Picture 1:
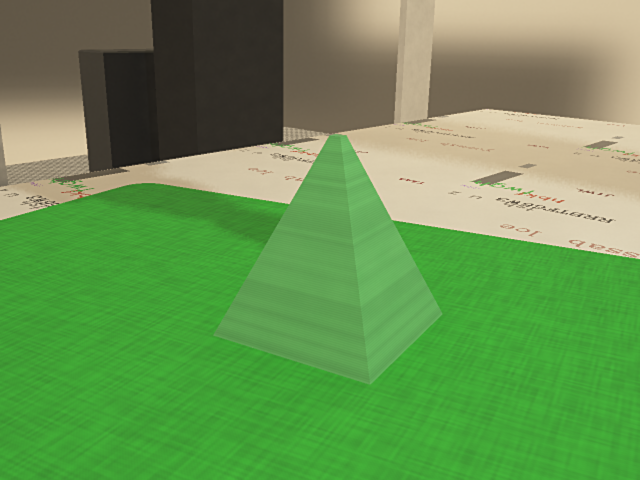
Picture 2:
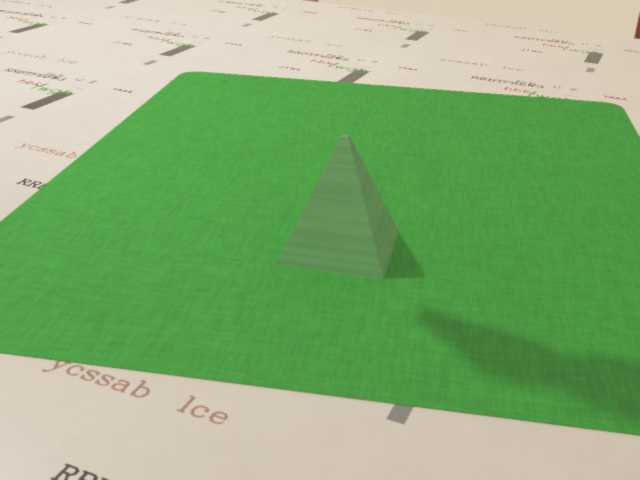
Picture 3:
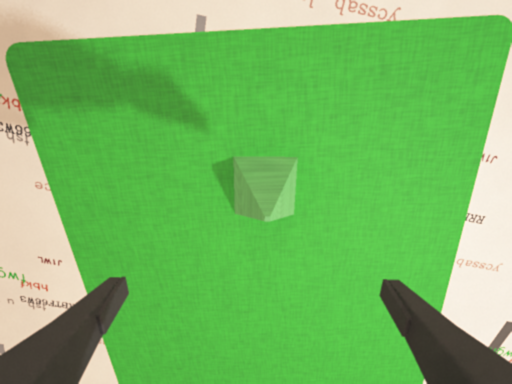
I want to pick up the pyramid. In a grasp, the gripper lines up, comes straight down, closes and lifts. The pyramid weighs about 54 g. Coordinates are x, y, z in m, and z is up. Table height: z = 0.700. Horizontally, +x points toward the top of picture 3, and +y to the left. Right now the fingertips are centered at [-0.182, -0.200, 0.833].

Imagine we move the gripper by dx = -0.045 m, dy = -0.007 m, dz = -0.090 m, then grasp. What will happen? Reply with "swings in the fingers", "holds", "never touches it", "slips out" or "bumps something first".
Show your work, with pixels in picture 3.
Open fingertips: [195, 251] and [332, 252]
Their height above the table: 0.043 m
Way in: clear.
Between the pads: nothing. They close 0.024 m to the side of it.
Answer: never touches it

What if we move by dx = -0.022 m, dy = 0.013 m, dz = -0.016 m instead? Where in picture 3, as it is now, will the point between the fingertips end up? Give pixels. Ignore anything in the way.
[228, 299]

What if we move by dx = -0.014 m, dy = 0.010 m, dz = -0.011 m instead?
[234, 293]

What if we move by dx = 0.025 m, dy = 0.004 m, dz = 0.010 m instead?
[243, 248]
